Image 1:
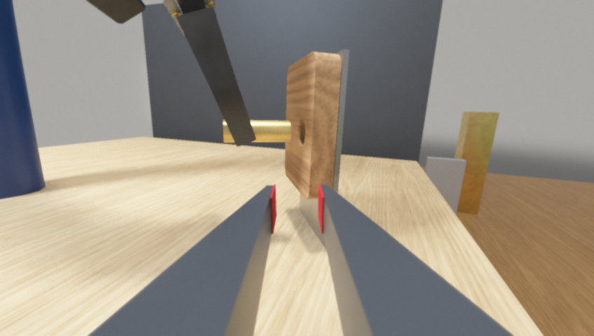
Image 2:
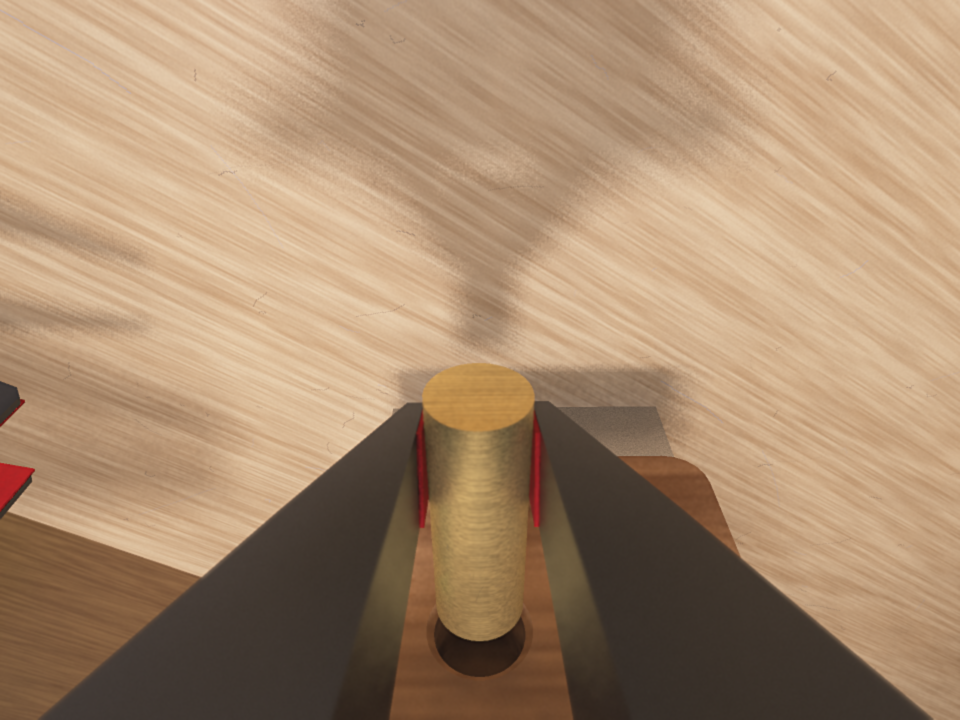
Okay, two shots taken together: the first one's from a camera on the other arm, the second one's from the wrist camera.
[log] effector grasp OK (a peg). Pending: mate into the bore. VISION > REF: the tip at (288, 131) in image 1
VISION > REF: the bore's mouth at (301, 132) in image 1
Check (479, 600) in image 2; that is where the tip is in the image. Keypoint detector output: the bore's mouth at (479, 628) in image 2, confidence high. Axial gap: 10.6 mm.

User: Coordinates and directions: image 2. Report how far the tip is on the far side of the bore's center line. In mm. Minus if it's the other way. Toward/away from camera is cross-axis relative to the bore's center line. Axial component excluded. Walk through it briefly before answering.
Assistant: Image 2: tip at (479, 600), bore at (479, 628)
Image 1: tip at (288, 131), bore at (301, 132)
Let g be the gap along the axis, d the offset away from image 2's camera, and s the offset to the right in image 2
s ≈ 0.0 mm
In image 2 it looks 4.9 mm out along the axis: 0.54 g + 0.84 d = 4.9
In image 1 it looks 10.2 mm out along the axis: 0.96 g + 0.03 d + 0.27 s = 10.2
Solving: g = 10.7 mm, d = -1.0 mm
=> -1.0

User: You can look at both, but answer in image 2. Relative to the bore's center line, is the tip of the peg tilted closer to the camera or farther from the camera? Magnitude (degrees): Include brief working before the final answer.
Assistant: If it were straight, the peg would be seen about 35° from end-on
It's seen about 35° from end-on
Its rear end leans 35 - 35 = 0°
=> 0°
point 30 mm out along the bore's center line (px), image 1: (264, 132)
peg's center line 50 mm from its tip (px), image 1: (223, 131)
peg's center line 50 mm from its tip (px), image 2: (478, 395)
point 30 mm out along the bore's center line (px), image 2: (478, 529)
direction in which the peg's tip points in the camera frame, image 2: [0.01, 0.83, 0.56]
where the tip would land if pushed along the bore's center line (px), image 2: (479, 632)
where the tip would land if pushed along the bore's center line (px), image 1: (301, 131)

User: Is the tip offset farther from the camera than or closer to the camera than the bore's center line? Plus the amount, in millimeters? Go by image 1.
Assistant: closer, 0.1 mm

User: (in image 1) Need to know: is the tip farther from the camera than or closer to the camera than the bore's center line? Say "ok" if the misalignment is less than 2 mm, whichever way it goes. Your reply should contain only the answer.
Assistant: ok
